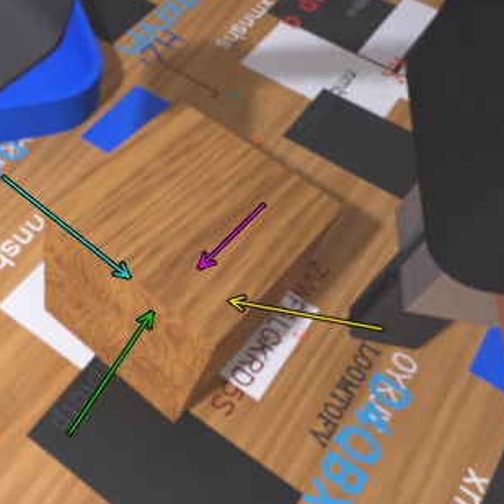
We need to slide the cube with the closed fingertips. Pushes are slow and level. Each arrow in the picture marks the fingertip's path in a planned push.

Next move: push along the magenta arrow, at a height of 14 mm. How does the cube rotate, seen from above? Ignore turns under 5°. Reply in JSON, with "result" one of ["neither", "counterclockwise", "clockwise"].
{"result": "neither"}
